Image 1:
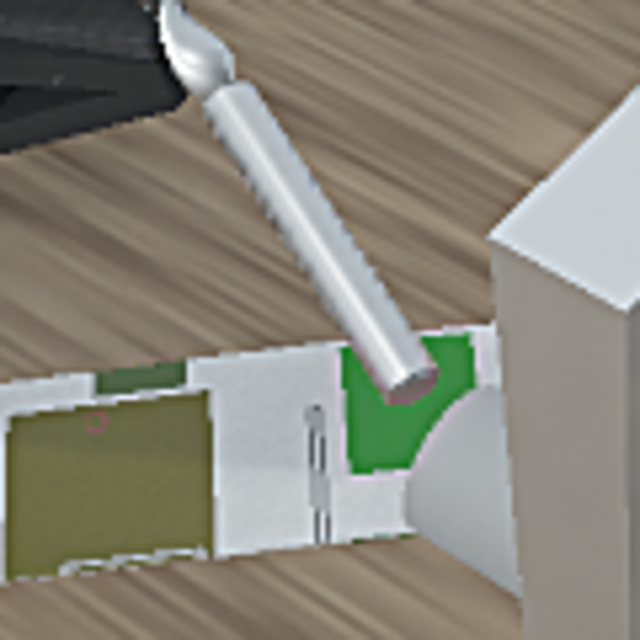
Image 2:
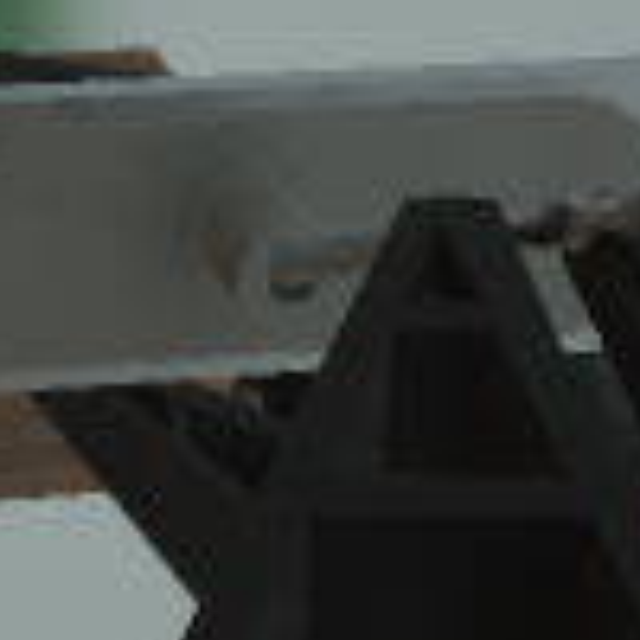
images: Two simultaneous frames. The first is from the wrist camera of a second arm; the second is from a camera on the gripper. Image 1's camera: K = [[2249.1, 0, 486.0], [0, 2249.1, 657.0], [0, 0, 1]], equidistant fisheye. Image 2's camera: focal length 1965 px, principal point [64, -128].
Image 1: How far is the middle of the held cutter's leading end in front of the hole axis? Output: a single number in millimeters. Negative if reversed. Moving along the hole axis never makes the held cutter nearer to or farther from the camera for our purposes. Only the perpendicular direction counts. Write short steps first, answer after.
Image 1: leading end at [416, 391], hole at [455, 458]
Image 2: leading end at [286, 262], hole at [293, 281]
Let g be the gap along the axis, d the offset away from image 1's camera, and s the offset downward in image 1
s ≈ -2.4 mm
In image 1 it looks 4.6 mm out along the axis: 0.91 g - 0.41 d = 4.6
In image 2 it looks -1.7 mm out along the axis: 0.4 g - 0.84 d + 0.36 s = -1.7
Solving: g = 7.0 mm, d = 4.3 mm
So: -4.3

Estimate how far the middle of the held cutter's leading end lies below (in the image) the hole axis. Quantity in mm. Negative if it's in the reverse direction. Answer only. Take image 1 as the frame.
-2.4

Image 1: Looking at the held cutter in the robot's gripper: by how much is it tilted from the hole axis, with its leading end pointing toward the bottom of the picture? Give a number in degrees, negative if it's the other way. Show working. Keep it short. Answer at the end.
Leading end at [416, 391]
30 mm back along its center line: [204, 64]
If it were straight, that would be at [97, 203]
The difference has a component of 172.2 px toward the top of the picture
At about 13.88 px/mm, that's 172.2 / 13.88 = 12.4 mm
Its back end leans asin(12.4 / 30) = 24° that way, so its leading end points toward the bottom of the picture
So: +24
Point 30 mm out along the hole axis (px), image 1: [119, 255]
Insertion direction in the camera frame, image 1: [0.78, 0.51, -0.36]
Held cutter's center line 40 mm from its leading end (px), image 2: [550, 222]
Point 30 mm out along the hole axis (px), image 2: [394, 401]
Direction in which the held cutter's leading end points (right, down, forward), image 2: [-0.37, 0.25, 0.90]
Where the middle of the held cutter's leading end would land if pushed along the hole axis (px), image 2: [266, 240]
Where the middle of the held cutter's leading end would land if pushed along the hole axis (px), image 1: [497, 440]
